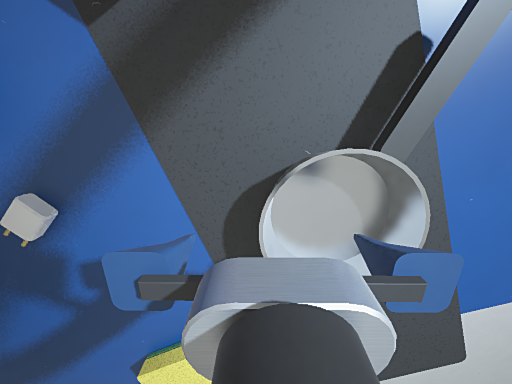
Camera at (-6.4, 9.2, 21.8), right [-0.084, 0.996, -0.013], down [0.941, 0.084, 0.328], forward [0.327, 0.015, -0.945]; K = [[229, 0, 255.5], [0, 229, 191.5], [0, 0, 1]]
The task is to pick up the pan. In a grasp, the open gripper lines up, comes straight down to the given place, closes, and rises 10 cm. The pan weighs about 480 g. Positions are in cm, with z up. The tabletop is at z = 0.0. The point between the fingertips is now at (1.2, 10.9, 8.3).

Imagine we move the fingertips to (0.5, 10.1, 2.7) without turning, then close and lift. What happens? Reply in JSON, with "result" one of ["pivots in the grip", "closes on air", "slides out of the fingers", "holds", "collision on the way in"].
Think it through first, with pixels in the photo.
Open fingertips: (203, 195) and (322, 195)
Their height above the table: 2.7 cm
Way in: clear.
The fingers overlap it by 1.7 cm from their tips.
Width at the pads: 1.0 cm
Once gripped, the pads press on it about 25° from head-on.
Weight: about 480 g
Center of mass: (337, 211), 6.9 cm horizontally from the middle of where it's gripped
That's more twist than the pads can resist.
Answer: {"result": "pivots in the grip"}

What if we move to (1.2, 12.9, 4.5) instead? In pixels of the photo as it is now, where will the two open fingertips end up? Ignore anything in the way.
(231, 214) and (359, 214)

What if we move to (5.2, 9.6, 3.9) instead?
(194, 248) and (310, 249)

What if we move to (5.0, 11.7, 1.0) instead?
(222, 233) and (325, 233)

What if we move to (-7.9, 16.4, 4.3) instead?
(288, 100) and (438, 99)
